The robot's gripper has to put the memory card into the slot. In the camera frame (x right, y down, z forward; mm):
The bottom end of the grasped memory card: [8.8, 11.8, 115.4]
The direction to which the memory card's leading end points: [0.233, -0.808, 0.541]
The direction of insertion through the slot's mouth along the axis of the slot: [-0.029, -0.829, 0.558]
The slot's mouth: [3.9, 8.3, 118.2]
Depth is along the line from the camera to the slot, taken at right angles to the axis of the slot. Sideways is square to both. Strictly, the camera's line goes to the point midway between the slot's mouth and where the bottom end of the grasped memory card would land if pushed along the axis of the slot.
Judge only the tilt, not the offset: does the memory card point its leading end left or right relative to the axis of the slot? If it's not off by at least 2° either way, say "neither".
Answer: Right

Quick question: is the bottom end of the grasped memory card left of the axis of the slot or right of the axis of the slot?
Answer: Right

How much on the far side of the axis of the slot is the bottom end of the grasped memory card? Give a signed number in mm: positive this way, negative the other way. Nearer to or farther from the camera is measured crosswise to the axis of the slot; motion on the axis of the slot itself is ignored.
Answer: -0.1
